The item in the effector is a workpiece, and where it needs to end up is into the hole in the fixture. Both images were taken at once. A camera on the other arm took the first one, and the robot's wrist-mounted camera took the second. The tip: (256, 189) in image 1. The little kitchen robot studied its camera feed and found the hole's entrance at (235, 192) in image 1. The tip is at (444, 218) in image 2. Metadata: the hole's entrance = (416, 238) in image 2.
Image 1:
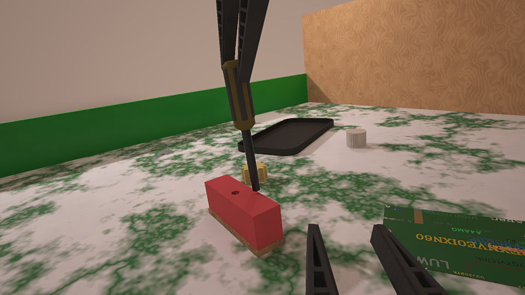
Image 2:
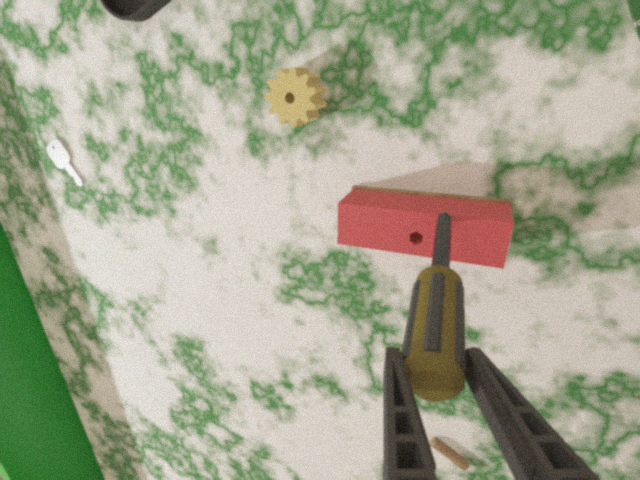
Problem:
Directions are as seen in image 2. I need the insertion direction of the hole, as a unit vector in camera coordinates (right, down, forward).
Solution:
[0.37, -0.39, 0.84]
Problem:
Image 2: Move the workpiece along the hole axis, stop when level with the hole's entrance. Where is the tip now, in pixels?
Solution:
(444, 216)
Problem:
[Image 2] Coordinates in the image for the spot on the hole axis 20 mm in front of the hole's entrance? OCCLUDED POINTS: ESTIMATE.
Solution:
(410, 251)
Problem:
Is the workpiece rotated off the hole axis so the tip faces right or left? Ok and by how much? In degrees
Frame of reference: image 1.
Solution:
2.6 degrees right
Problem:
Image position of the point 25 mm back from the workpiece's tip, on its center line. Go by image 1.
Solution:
(252, 167)
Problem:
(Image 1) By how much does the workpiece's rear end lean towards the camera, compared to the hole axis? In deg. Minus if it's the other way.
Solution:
5.3
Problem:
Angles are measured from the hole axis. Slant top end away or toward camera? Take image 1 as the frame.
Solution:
away
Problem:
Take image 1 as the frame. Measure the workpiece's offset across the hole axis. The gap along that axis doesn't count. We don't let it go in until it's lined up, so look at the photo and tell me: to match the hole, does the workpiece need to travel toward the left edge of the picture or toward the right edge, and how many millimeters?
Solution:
Toward the left edge, 21 mm
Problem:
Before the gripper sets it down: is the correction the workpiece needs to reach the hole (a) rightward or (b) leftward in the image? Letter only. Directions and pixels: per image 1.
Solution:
b
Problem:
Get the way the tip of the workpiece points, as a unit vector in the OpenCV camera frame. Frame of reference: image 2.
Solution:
[0.31, -0.47, 0.83]
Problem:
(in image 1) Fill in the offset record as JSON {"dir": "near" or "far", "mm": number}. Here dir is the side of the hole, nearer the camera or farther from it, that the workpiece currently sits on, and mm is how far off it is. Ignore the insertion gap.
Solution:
{"dir": "near", "mm": 6}
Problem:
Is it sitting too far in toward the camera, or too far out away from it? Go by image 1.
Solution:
Too far in toward the camera
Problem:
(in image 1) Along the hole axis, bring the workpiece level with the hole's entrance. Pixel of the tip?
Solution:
(256, 192)
